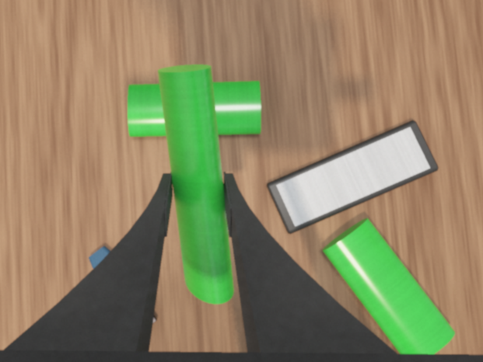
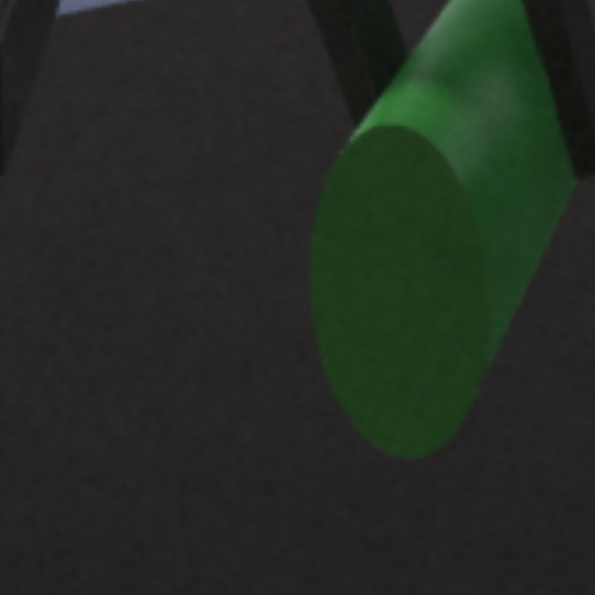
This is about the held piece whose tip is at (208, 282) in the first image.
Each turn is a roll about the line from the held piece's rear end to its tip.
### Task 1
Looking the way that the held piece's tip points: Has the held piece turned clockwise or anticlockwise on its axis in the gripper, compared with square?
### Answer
anticlockwise
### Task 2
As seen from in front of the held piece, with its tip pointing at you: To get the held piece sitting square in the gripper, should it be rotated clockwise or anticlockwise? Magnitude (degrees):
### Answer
anticlockwise, 16 degrees
